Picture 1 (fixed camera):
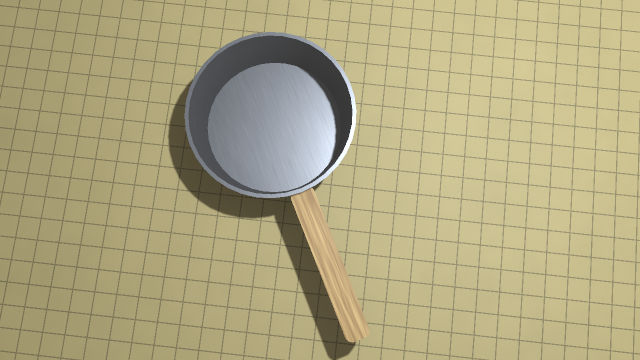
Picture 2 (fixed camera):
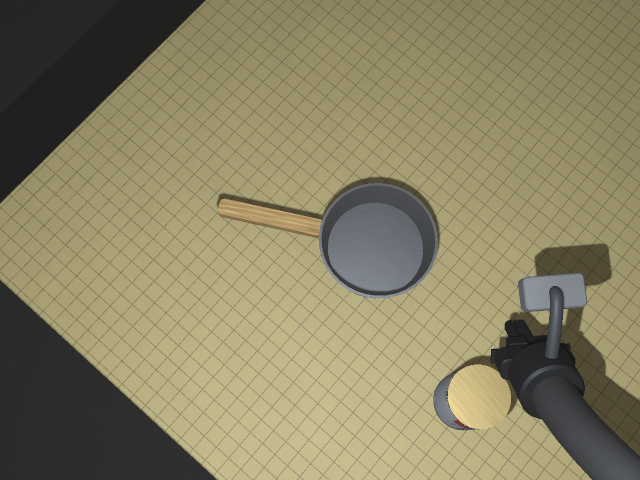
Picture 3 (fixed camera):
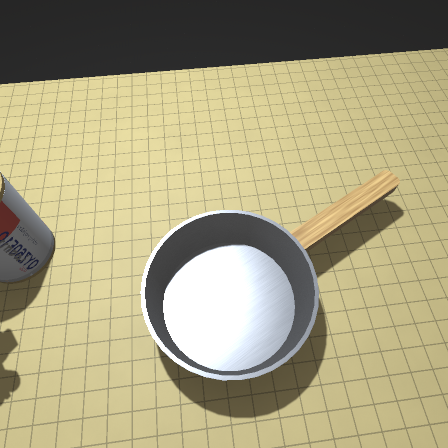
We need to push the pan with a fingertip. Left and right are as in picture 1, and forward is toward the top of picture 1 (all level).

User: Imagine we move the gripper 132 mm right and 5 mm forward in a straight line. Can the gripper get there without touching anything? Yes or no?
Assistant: No
